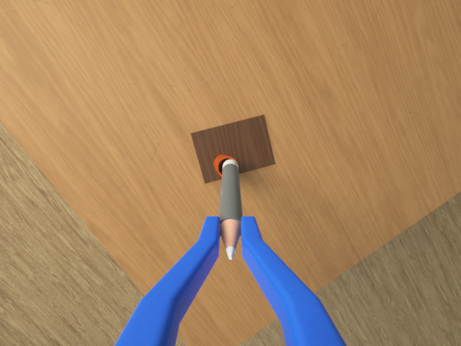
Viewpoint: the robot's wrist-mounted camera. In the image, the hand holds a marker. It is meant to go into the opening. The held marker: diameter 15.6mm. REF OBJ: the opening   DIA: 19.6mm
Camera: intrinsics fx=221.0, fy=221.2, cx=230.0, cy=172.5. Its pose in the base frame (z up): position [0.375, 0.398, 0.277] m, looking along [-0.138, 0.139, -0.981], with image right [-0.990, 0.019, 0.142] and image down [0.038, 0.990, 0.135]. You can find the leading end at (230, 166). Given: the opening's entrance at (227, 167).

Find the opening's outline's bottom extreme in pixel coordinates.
(227, 176)

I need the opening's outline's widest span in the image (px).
18

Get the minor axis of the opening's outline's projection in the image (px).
18

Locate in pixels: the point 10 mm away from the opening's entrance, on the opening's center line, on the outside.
(228, 168)

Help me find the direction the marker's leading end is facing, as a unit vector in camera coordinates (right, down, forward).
[0.00, -0.39, 0.92]

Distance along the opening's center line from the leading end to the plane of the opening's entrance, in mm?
Unclear when looking along the axis: about 3 to 28 mm. A side view would help.

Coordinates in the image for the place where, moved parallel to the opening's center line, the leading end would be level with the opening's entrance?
(228, 164)

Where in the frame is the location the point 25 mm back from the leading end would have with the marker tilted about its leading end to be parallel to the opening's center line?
(234, 169)

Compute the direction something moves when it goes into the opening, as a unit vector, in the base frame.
[0.00, 0.00, -1.00]

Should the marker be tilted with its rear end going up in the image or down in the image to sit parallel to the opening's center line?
up

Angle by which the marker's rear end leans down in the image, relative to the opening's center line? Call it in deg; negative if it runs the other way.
+15

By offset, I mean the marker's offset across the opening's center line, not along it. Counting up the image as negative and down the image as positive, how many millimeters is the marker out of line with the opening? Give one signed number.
-2.7 mm

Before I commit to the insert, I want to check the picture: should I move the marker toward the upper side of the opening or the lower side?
Move it toward the lower side in the picture.

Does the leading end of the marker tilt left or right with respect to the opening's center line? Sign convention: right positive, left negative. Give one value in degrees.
+8

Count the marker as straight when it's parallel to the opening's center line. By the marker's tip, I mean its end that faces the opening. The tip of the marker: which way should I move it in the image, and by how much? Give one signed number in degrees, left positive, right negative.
8°

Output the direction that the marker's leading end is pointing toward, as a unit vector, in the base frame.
[-0.14, -0.26, -0.96]

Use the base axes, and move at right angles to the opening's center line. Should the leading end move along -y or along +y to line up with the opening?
+y
